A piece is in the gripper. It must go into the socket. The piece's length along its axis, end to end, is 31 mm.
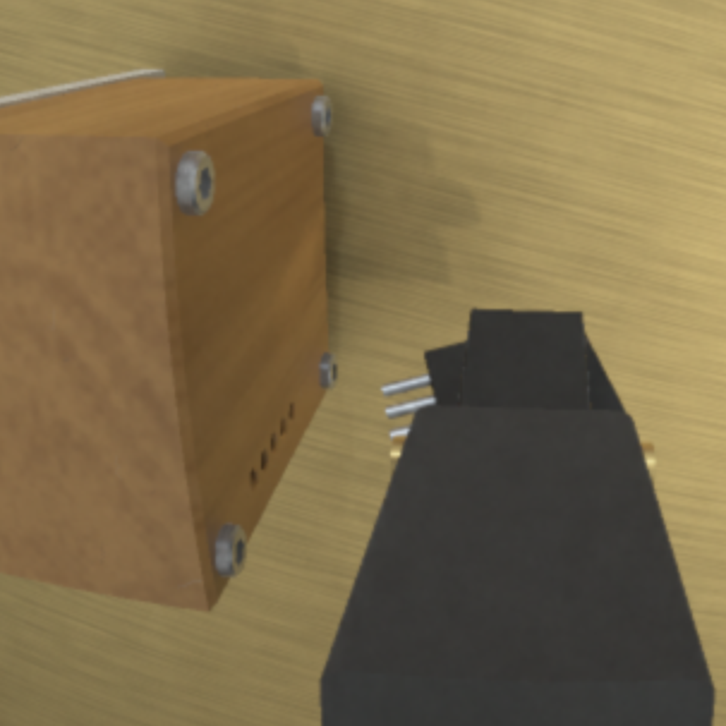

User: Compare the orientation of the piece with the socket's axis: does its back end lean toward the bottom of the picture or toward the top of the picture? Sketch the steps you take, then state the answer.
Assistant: Leading end at (391, 436)
30 mm back along its center line: (600, 380)
If it were straight, that would be at (610, 444)
The difference has a component of 63.8 px toward the top of the picture
At about 7.15 px/mm, that's 63.8 / 7.15 = 8.9 mm
Its back end leans asin(8.9 / 30) = 17° that way, so its leading end points toward the bottom of the picture
Answer: Up
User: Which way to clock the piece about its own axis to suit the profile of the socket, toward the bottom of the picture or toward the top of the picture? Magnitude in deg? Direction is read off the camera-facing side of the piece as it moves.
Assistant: Up, 15°
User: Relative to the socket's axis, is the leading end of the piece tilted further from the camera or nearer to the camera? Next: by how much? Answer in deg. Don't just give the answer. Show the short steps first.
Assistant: If it were straight, the piece would be seen about 82° from end-on
It's seen about 86° from end-on
Its back end leans 86 - 82 = 4° further from the camera, so its leading end points nearer to the camera
Answer: Nearer, 4°
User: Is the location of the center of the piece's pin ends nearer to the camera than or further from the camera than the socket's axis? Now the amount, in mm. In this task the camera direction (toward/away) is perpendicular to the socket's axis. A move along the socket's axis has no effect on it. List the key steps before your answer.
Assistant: Leading end at (391, 436), socket at (274, 442)
Gap along the axis ≈ 16.8 mm
Pushed straight in, it lands at (273, 428)
Its miss has a component of 1.4 px nearer to the camera
Scale that way ≈ 1.93 px/mm
Offset = 1.4 / 1.93 = 0.7 mm
Answer: Nearer, 0.7 mm
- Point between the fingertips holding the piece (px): (524, 381)
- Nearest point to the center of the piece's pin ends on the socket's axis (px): (391, 451)
